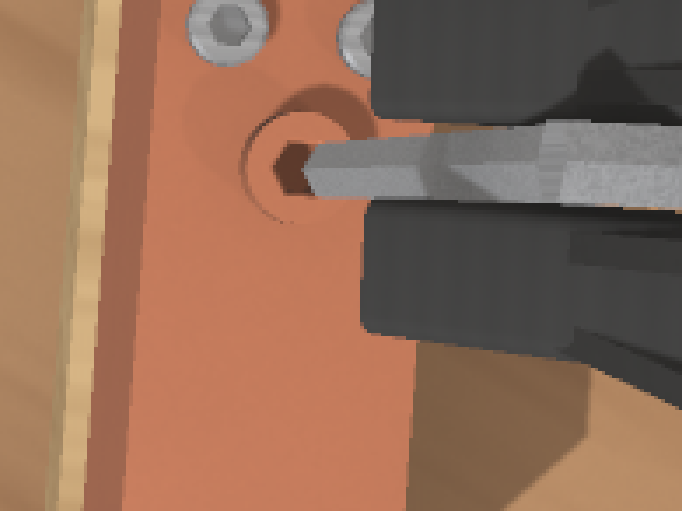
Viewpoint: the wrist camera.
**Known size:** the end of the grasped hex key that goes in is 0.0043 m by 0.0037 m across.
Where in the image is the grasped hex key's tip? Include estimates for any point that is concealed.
(331,170)
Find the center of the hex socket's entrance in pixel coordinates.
(302,167)
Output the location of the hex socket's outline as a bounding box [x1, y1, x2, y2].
[275, 141, 329, 193]
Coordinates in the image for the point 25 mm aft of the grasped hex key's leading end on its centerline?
(425,168)
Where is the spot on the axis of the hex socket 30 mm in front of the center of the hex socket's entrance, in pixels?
(392,174)
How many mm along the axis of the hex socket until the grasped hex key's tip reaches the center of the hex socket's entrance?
Unclear when looking along the axis: about 21 to 40 mm. A side view would settle it.
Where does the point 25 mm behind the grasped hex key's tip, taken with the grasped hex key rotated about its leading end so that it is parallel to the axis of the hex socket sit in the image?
(423,177)
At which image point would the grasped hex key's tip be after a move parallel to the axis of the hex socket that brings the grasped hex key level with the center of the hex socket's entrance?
(261,165)
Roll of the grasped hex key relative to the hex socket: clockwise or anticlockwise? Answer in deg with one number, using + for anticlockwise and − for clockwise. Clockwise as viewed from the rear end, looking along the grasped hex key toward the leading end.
+1.6
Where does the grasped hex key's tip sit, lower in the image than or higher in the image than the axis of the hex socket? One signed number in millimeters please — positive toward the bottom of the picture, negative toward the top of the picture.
-0.2
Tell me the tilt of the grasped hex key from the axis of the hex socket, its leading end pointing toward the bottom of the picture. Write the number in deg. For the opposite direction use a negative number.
+1.3
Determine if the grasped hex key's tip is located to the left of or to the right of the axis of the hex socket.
Left
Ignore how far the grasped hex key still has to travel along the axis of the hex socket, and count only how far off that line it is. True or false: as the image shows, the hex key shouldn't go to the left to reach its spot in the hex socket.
True
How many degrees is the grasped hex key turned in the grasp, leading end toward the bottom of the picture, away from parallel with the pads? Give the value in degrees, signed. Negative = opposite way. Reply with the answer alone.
+1.3
